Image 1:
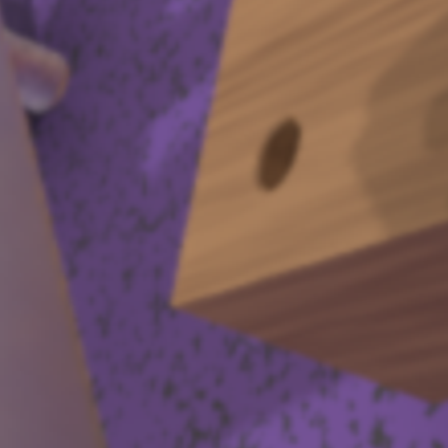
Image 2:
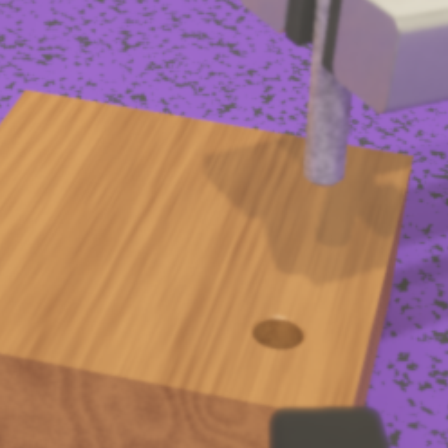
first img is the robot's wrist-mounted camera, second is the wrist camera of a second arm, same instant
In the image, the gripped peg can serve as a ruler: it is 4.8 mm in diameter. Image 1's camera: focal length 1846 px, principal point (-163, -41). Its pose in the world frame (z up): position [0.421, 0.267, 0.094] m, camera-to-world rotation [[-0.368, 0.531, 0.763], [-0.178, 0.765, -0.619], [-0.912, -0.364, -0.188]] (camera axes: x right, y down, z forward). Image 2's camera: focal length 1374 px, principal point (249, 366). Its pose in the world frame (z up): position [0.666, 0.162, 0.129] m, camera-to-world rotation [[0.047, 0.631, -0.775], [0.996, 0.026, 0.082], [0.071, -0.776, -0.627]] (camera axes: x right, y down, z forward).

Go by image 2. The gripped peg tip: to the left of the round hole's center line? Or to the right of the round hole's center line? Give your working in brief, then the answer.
Tip at (323, 179), round hole at (278, 332)
Gap along the axis ≈ 20.8 mm
Pushed straight in, it lands at (305, 323)
Its miss has a component of 25.8 px right
Scale that way ≈ 8.06 px/mm
Offset = 25.8 / 8.06 = 3.2 mm
Answer: Right

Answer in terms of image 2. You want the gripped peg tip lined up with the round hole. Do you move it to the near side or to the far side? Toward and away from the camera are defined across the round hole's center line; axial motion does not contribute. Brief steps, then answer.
Image 2: tip at (323, 179), round hole at (278, 332)
Image 1: tip at (58, 87), round hole at (277, 153)
Let g be the gap along the axis, d the offset away from image 2's camera, and s the offset to the right in image 2
s ≈ 3.2 mm
In image 2 it looks 18.0 mm out along the axis: 0.8 g + 0.61 d - 0.01 s = 18.0
In image 1 it looks 17.2 mm out along the axis: 0.9 g - 0.37 d - 0.22 s = 17.2
Solving: g = 20.8 mm, d = 2.3 mm
Answer: Near side

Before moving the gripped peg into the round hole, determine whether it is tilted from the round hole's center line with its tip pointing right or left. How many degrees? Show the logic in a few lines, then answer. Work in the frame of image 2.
Tip at (323, 179)
10 mm back along its center line: (330, 100)
If it were straight, that would be at (332, 102)
The difference has a component of 2.7 px left
At about 9.03 px/mm, that's 2.7 / 9.03 = 0.3 mm
Its tail end leans asin(0.3 / 10) = 2° that way, so its tip points right
Answer: 2 degrees right
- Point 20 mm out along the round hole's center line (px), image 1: (60, 67)
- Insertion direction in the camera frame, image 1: [0.91, 0.36, 0.19]
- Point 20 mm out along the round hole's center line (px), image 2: (293, 193)
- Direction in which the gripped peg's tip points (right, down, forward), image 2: [-0.04, 0.80, 0.60]
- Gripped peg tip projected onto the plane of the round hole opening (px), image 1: (289, 178)
